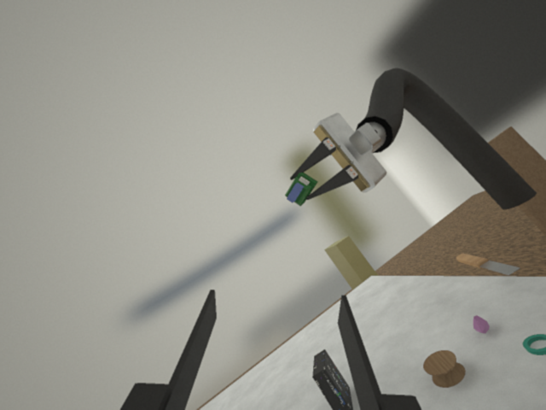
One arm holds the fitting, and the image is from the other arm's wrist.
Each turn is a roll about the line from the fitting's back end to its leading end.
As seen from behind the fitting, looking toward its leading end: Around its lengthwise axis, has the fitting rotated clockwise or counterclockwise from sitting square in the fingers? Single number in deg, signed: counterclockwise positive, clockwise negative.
-19

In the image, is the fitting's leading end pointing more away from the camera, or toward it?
Toward

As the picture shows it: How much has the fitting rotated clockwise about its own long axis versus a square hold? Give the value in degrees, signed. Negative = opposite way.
-19

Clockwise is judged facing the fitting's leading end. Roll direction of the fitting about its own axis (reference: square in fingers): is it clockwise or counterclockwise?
Counterclockwise
